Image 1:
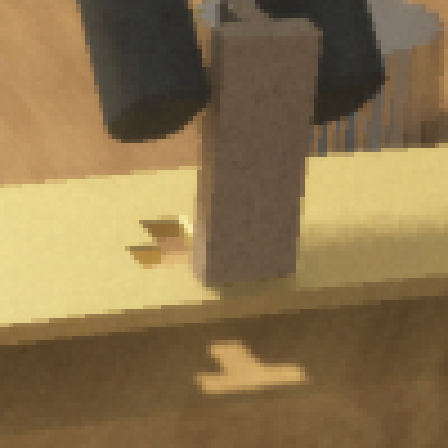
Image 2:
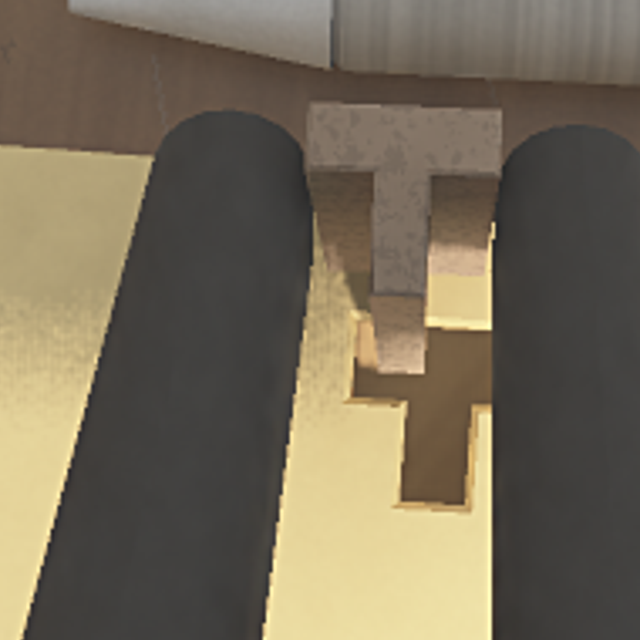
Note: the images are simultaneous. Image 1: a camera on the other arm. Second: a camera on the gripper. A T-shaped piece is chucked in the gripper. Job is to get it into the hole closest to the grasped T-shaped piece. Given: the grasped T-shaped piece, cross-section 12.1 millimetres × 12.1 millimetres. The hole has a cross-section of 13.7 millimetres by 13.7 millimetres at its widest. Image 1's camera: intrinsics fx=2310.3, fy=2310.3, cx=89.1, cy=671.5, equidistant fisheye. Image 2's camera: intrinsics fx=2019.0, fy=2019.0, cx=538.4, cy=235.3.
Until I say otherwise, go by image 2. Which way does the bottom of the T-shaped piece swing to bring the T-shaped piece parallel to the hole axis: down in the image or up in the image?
Up

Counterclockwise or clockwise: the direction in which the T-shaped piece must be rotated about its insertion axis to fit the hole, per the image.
clockwise

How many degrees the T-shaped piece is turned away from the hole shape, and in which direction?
2° counterclockwise

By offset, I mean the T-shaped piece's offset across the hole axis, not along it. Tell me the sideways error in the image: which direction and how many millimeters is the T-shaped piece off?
Left, 2.6 mm

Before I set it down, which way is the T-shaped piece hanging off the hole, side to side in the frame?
Left

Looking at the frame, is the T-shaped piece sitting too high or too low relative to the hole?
Too high

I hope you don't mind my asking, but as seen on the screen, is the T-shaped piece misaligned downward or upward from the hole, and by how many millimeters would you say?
Upward, 9.1 mm
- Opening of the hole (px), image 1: (179, 240)
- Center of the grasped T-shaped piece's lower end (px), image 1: (229, 259)
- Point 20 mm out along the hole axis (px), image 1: (185, 89)
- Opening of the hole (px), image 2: (438, 414)
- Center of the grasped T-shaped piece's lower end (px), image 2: (405, 295)
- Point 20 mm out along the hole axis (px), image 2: (440, 405)
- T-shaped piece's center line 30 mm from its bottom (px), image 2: (401, 208)
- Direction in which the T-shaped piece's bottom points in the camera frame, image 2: [-0.06, 0.21, 0.98]
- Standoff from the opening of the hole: 0.7 mm
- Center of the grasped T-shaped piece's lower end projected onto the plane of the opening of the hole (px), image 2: (405, 296)
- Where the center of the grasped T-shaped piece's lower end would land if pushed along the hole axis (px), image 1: (229, 264)
